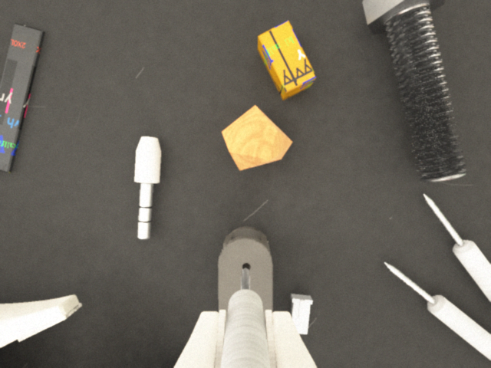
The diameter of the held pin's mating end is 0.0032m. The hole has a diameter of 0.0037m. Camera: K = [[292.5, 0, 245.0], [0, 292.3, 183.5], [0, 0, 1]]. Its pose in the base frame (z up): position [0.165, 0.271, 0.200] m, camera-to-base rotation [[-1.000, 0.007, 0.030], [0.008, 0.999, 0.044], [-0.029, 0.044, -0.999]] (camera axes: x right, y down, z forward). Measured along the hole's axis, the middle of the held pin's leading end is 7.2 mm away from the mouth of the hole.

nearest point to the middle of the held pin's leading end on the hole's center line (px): (245, 272)
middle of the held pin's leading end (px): (245, 268)
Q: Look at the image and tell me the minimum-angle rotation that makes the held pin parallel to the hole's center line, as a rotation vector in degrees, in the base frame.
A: [0, 2, 0]
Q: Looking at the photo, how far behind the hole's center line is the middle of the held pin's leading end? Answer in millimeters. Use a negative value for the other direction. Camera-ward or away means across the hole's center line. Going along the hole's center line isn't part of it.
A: -1.8
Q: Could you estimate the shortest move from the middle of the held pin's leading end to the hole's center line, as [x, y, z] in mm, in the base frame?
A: [-0.2, 1.8, 0.0]
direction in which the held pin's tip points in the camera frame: [0.00, -0.05, 1.00]
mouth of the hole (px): (246, 267)
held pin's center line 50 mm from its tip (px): (245, 334)
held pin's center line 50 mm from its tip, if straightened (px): (239, 333)
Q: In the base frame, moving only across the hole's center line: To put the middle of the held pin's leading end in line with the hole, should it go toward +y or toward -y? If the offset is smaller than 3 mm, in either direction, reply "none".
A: none
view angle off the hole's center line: 18°
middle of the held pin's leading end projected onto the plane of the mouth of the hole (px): (245, 262)
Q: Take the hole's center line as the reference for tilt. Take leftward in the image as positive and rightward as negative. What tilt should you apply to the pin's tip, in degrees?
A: -2°
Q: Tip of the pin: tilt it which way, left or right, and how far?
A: 2° to the right
